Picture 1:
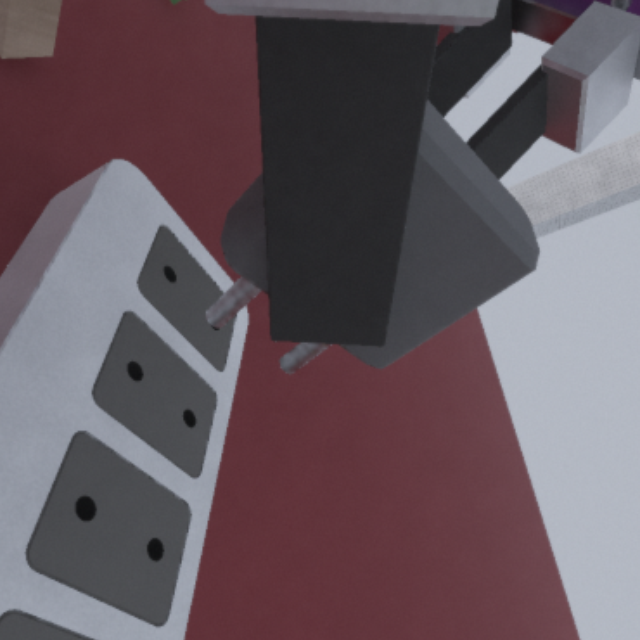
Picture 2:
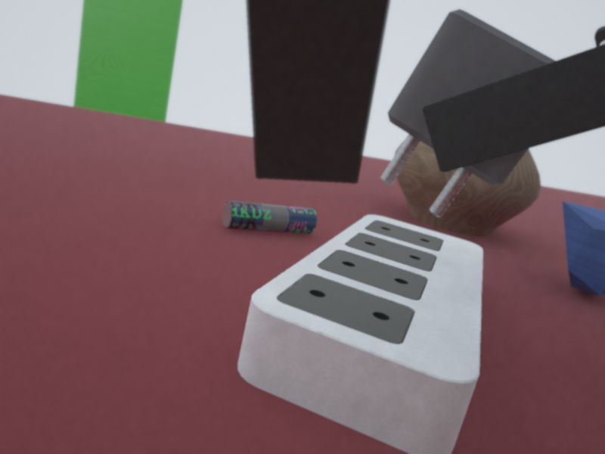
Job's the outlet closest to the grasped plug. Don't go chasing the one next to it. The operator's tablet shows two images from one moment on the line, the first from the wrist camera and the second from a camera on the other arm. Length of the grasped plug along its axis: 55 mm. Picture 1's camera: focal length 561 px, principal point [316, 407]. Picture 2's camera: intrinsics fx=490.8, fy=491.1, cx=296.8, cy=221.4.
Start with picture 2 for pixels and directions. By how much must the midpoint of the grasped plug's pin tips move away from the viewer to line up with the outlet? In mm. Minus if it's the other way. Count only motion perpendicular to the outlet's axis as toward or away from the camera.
0.9

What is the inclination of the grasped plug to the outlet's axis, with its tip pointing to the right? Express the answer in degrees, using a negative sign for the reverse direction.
-18

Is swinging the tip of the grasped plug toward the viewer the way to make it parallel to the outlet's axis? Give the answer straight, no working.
yes

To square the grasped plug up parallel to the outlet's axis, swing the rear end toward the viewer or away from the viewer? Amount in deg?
away, 3°

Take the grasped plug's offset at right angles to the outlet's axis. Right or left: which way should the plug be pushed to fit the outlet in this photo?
It should be pushed to the left.

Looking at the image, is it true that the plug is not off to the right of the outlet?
No
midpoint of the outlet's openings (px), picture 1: [163, 396]
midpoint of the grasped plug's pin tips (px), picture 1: [251, 344]
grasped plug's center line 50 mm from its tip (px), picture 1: [443, 181]
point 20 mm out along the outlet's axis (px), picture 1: [232, 371]
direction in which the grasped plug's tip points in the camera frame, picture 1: [-0.67, 0.44, 0.60]
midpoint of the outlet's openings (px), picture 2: [374, 272]
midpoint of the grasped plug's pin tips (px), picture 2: [409, 197]
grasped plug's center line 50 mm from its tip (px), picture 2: [505, 57]
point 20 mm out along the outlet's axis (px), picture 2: [389, 217]
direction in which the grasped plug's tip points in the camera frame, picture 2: [-0.48, 0.81, 0.35]
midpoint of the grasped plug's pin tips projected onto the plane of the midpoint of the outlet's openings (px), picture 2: [387, 277]
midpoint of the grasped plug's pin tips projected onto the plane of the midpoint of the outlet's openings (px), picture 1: [150, 382]

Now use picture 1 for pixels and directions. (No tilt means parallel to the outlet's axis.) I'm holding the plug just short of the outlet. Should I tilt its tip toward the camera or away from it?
Toward the camera.

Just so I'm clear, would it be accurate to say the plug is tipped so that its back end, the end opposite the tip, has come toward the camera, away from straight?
Yes
